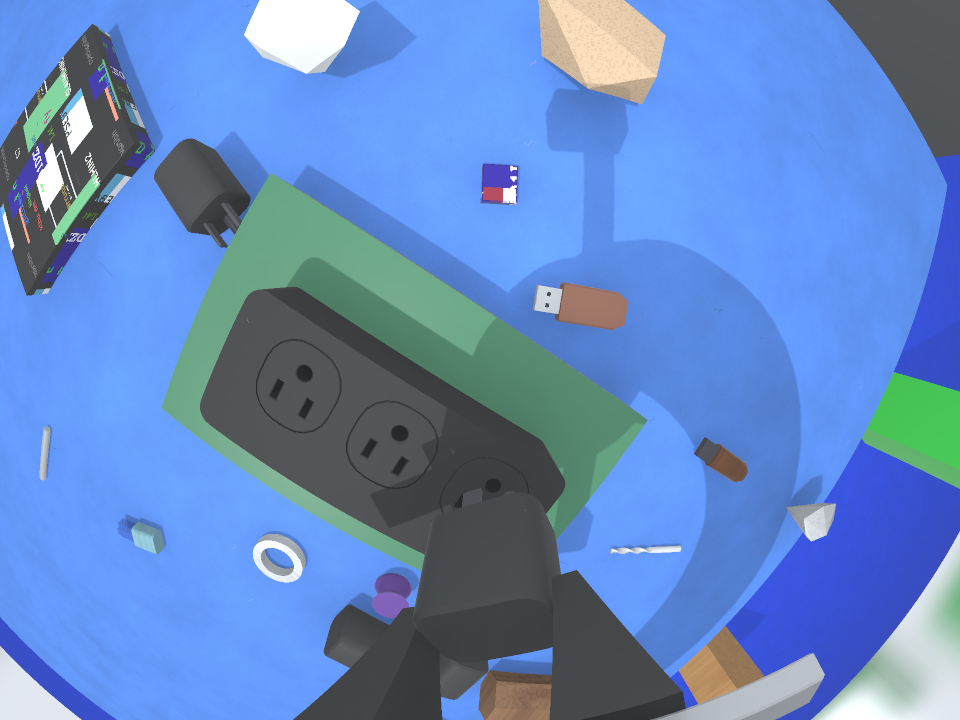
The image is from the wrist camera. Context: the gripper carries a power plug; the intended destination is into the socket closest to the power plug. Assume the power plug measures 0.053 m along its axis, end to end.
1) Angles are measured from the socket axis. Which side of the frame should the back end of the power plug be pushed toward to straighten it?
Right
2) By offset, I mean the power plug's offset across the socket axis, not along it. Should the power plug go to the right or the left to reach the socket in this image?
The left
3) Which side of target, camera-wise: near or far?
Near.
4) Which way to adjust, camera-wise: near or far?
Far.
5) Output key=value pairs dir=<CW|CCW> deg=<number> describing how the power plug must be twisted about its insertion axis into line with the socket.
dir=CCW deg=33
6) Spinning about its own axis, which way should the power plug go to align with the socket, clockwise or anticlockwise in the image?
It should go anticlockwise.
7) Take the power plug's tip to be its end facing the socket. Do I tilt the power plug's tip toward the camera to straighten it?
No.
